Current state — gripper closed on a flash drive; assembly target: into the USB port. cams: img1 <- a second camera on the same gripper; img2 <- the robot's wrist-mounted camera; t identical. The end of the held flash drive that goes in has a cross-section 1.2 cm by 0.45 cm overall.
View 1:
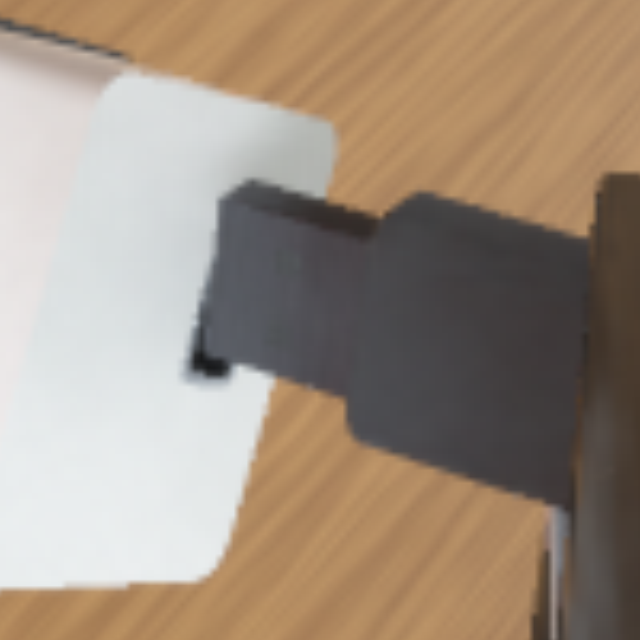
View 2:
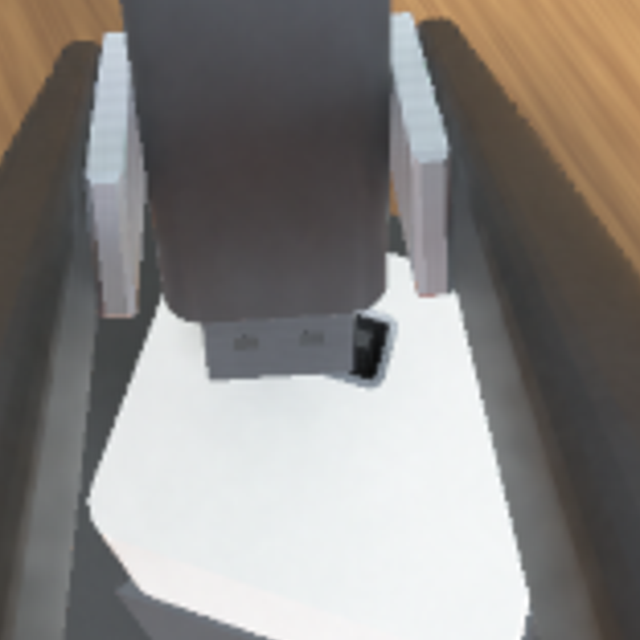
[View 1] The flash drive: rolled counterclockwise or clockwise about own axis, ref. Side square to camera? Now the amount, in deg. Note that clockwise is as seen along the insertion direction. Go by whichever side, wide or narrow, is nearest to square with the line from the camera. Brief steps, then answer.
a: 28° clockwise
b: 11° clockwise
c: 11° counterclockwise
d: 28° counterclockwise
Across its tip, its midline runs from x=217, y=343 to x=233, y=185
Square to the camera, that would run from x=198, y=349 to x=252, y=182
So it's rolled about 28° counterclockwise
So: d

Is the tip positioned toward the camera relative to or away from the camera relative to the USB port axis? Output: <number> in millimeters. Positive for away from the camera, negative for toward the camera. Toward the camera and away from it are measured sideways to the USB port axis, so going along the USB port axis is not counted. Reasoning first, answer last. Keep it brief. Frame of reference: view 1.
View 1: tip at x=225, y=265, USB port at x=231, y=289
View 2: tip at x=279, y=352, USB port at x=310, y=331
Let g be the gap along the axis, d the offset away from view 1's camera, and s the offset downward in view 1
s ≈ -1.5 mm
In view 1 it looks -0.9 mm out along the axis: 0.82 g + 0.57 d = -0.9
In view 2 it looks -2.9 mm across the axis (right is positive): 0.59 d + 0.81 s = -2.9
Solving: g = 0.9 mm, d = -2.9 mm
So: -2.9

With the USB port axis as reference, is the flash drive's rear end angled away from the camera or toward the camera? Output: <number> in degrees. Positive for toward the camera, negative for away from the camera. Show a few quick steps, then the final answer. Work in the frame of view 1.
Tip at x=225, y=265
20 mm back along its center line: x=490, y=347
If it were straight, that would be at x=465, y=346
The difference has a component of 28.4 px away from the camera
At about 7.35 px/mm, that's 28.4 / 7.35 = 3.9 mm
Its rear end leans asin(3.9 / 20) = 11° that way, so its tip points toward the camera
So: -11

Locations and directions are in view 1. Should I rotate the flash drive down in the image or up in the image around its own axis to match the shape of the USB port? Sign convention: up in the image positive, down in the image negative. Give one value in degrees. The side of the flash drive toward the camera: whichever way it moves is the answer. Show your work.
Across its tip, its midline runs from x=217, y=343 to x=233, y=185
Matched to the USB port, that would run from x=202, y=349 to x=249, y=181
So it's rolled about 22° down in the image
So: 22
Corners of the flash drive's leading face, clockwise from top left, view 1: x=217, y=196, x=249, y=175, x=233, y=331, x=201, y=355
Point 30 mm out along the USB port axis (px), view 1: x=596, y=415
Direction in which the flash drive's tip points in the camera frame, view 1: [-0.91, -0.25, 0.32]
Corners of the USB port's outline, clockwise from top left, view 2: x=249, y=282, x=391, y=323, x=374, y=382, x=230, y=339
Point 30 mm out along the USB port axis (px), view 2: x=276, y=176
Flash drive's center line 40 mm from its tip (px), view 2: x=258, y=35
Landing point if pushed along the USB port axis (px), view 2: x=280, y=356
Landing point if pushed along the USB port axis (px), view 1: x=215, y=262

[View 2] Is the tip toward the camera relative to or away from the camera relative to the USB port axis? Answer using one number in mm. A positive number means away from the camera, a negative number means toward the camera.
-1.4
